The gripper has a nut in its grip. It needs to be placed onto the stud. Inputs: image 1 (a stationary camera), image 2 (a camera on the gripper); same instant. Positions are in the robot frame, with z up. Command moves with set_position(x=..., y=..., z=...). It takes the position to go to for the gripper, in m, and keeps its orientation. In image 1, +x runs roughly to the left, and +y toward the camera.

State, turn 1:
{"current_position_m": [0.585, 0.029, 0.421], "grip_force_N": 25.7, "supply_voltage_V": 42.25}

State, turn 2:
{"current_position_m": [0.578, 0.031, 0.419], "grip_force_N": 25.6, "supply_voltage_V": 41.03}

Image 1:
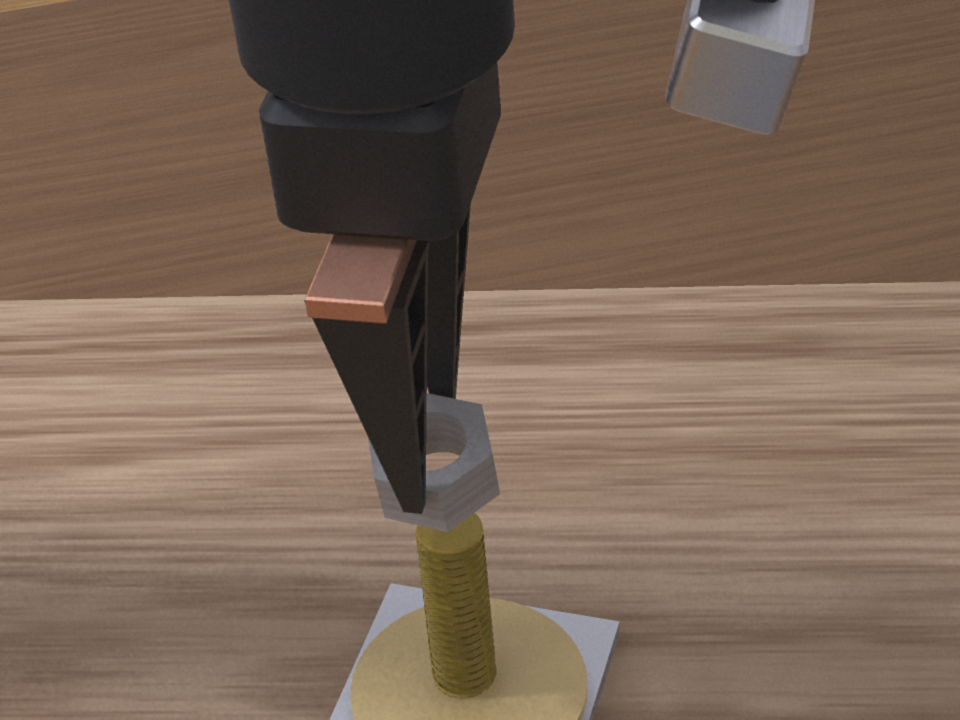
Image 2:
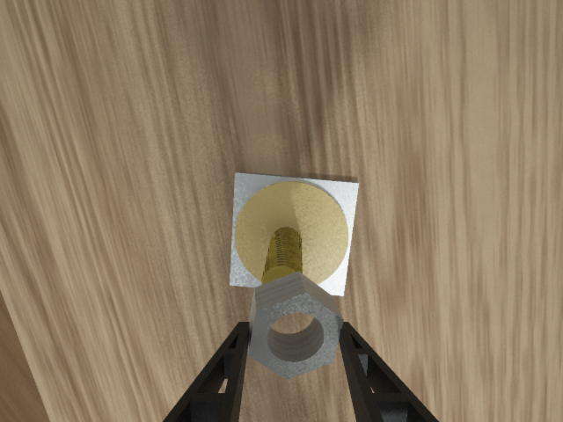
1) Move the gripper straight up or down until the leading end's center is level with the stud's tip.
set_position(x=0.578, y=0.031, z=0.397)
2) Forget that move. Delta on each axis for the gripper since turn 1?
[-0.007, 0.002, -0.002]
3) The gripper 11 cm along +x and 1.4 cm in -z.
set_position(x=0.688, y=0.031, z=0.405)
